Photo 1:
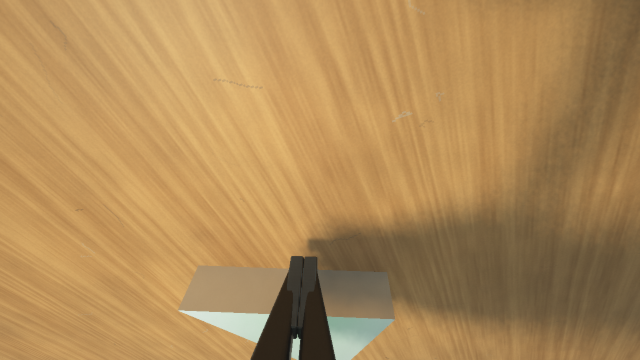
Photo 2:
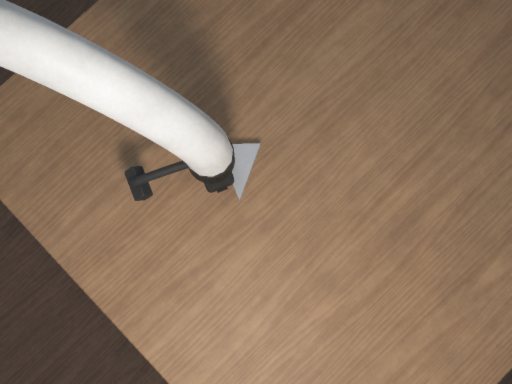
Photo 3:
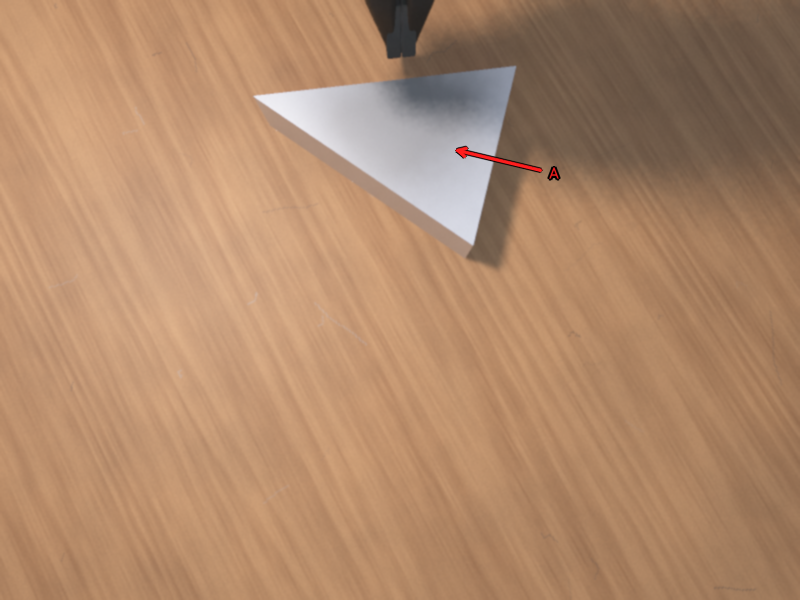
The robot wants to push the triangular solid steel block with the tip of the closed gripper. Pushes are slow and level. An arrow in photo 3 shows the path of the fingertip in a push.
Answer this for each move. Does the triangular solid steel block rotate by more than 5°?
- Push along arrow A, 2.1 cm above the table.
No.
